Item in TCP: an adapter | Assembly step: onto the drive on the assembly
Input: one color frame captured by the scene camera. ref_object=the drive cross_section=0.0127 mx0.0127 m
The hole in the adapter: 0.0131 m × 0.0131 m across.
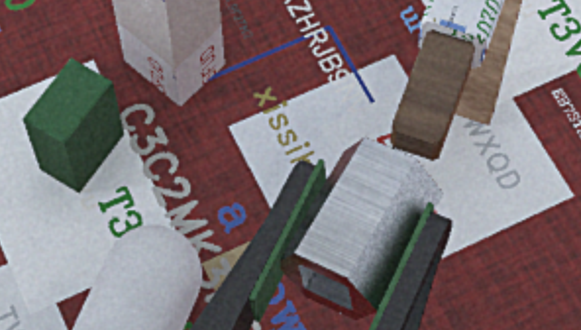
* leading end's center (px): (393, 171)
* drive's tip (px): (413, 146)
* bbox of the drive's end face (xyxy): [391, 129, 436, 162]
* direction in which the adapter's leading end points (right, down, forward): [0.50, -0.75, 0.44]
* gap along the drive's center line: 6.2 mm
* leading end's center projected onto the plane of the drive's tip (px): (401, 149)

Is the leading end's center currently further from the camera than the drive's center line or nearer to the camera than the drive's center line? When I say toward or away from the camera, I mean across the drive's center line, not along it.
further

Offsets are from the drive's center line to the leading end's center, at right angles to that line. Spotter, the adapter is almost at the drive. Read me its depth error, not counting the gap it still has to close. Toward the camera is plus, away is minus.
-4.2 mm

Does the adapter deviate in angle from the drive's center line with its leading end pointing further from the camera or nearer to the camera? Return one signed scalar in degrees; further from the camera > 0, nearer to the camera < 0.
0

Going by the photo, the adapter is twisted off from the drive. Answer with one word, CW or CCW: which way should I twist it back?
CW

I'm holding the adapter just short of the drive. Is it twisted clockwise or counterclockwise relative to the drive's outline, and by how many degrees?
Counterclockwise, 8 degrees.

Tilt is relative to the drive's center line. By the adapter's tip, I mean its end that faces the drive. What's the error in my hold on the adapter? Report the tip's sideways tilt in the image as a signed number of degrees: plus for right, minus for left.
9°

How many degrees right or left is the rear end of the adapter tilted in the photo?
9° left.
